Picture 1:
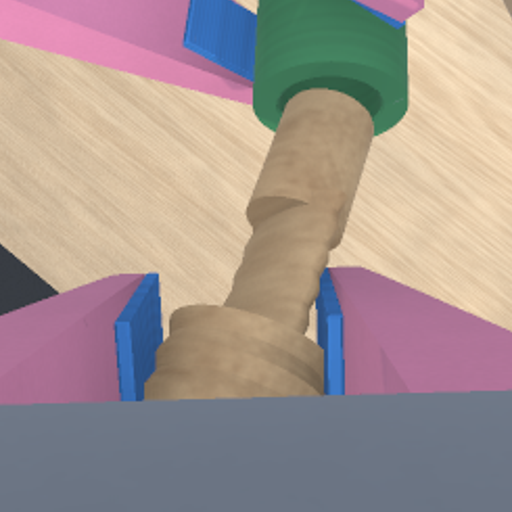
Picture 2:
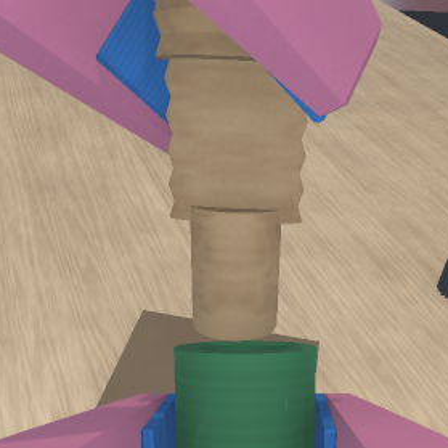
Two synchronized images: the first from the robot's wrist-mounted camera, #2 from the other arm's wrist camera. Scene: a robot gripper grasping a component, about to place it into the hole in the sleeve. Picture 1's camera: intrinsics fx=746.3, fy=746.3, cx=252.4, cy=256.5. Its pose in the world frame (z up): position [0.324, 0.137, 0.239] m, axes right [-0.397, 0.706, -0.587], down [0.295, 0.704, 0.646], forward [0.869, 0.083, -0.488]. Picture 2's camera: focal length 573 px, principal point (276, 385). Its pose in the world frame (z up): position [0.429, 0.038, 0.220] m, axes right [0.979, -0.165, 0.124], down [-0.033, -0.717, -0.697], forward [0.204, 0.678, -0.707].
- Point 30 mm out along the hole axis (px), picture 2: (244, 218)
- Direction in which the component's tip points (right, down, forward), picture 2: [-0.04, 0.90, 0.44]
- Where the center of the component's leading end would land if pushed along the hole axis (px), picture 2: (235, 347)
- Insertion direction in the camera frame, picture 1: [0.05, -0.94, 0.34]

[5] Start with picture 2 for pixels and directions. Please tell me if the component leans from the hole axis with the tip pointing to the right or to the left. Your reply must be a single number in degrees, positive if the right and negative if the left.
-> -1

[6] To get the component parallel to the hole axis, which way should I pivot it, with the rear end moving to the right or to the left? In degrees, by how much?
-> Left, 1°

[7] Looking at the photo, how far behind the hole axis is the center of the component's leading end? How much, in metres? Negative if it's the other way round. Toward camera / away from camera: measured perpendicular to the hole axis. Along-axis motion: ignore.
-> -0.0017

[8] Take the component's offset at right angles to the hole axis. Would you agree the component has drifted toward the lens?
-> Yes
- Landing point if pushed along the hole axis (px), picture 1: (330, 99)
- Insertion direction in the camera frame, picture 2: [0.00, 0.99, 0.16]
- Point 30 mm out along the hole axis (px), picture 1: (327, 233)
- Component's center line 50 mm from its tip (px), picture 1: (259, 325)
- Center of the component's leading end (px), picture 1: (329, 119)

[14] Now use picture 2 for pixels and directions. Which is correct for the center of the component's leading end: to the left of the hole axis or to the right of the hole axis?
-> Left
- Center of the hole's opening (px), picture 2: (245, 346)
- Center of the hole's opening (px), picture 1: (329, 106)

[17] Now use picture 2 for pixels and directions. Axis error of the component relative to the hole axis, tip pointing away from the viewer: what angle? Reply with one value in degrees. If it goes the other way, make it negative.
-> 17

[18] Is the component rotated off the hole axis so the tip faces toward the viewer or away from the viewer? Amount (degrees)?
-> Away, 17°
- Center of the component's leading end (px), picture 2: (234, 326)

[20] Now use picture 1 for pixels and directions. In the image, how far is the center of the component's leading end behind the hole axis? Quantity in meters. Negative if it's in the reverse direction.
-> -0.0030
